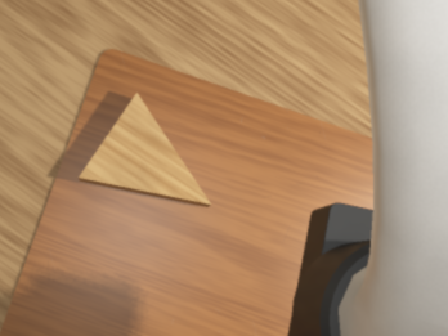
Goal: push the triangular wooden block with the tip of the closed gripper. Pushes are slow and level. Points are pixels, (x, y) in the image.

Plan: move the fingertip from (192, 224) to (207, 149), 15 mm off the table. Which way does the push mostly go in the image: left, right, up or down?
up

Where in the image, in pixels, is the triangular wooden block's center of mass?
(141, 160)

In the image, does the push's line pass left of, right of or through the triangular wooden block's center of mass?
Right of it

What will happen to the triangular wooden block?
It slides, and turns counterclockwise by about 45° (seen from above).
